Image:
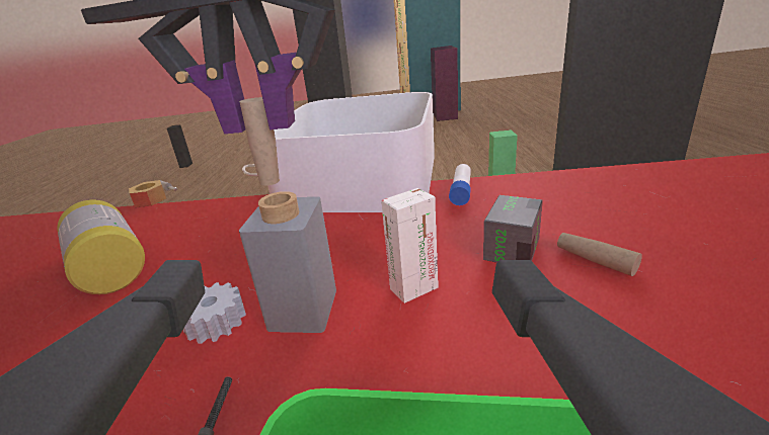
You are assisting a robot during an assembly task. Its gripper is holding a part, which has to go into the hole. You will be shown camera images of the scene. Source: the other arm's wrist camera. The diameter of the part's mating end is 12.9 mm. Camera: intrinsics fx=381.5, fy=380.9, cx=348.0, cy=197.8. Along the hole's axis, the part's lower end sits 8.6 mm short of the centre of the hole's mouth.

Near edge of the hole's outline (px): (278, 204)

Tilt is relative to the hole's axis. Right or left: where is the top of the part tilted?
right

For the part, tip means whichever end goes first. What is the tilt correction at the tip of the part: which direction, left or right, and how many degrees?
Right, 2°
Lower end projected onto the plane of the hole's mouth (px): (273, 197)
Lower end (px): (269, 181)
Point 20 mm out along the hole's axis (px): (269, 162)

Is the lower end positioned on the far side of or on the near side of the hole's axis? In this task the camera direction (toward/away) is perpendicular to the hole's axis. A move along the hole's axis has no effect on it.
Far side

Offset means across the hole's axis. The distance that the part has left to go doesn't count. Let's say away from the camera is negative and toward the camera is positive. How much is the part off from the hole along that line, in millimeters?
-4.2 mm
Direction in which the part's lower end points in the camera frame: [0.09, 0.91, 0.40]

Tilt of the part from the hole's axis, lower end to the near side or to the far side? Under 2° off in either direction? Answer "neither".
neither
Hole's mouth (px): (277, 199)
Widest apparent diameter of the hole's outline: 27 px
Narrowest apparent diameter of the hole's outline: 10 px
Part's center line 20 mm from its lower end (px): (262, 143)
